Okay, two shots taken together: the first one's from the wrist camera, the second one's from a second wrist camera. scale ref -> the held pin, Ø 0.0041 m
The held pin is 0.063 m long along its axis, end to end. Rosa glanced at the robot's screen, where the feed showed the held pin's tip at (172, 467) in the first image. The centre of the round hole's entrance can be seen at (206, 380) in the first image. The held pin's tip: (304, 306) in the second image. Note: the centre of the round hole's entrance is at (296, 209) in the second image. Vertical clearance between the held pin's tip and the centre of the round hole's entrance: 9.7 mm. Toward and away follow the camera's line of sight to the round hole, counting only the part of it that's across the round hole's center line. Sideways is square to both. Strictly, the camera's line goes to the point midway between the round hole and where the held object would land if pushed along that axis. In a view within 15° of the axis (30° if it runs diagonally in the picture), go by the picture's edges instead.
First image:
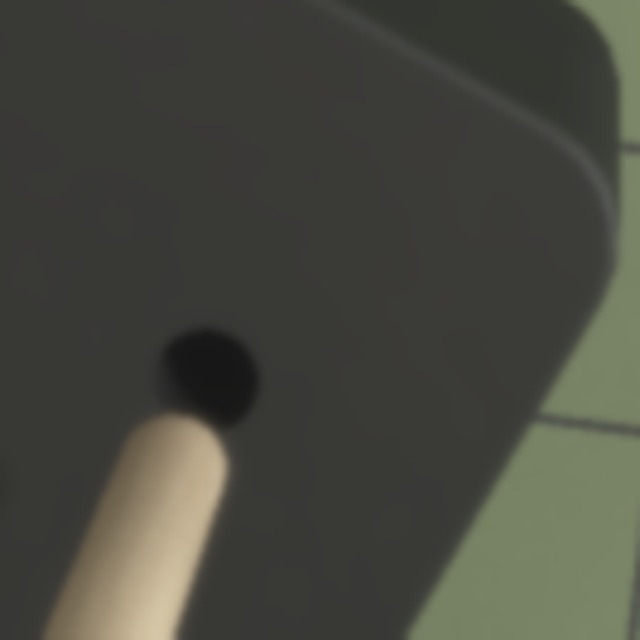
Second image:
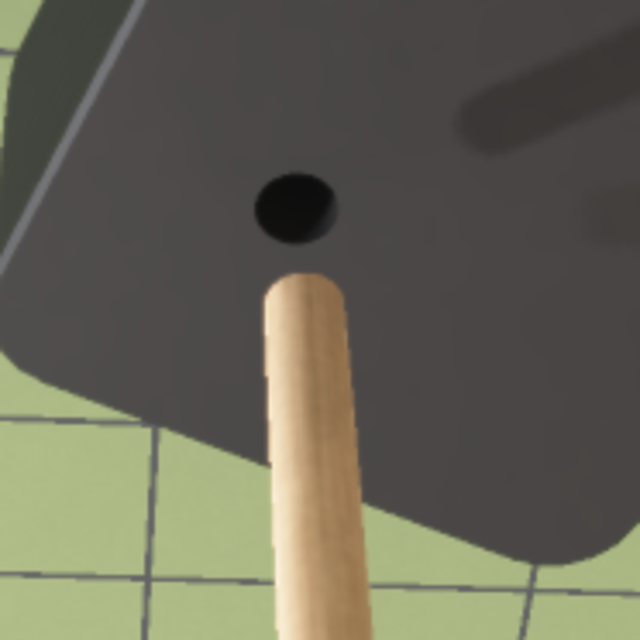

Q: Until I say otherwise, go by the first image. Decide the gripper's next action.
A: It's lined up and straight, so slide it straight in.
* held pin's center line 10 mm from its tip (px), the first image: (134, 568)
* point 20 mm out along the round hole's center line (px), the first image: (133, 567)
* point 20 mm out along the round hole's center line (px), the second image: (312, 427)
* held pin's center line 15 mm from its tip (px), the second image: (316, 485)
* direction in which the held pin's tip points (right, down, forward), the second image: [-0.07, -0.61, 0.79]
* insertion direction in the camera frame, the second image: [-0.08, -0.61, 0.79]
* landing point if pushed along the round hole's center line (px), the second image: (297, 207)
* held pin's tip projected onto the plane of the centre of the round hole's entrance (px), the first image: (205, 383)
